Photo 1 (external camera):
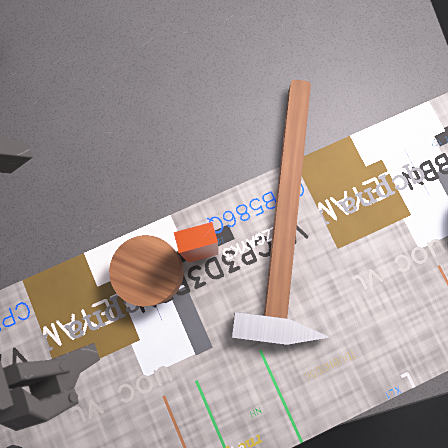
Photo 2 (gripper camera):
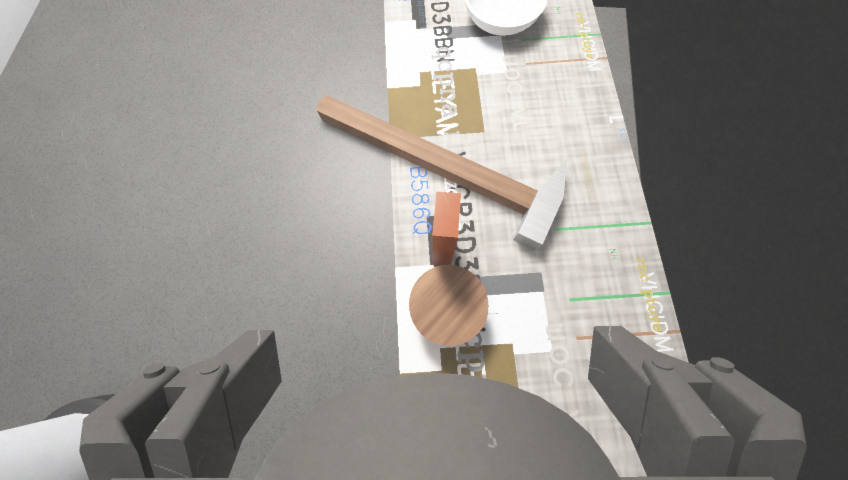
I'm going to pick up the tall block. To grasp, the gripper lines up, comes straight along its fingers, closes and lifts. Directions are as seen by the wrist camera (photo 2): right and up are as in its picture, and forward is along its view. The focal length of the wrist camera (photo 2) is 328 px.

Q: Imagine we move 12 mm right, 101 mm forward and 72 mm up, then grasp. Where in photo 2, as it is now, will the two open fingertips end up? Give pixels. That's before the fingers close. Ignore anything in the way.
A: (365, 192) and (531, 189)

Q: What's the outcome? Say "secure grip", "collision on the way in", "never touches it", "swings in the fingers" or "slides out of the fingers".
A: secure grip

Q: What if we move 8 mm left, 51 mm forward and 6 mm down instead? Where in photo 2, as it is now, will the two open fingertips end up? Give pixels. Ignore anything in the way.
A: (307, 333) and (523, 330)

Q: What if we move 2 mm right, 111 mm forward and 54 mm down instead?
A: (352, 377) and (510, 375)
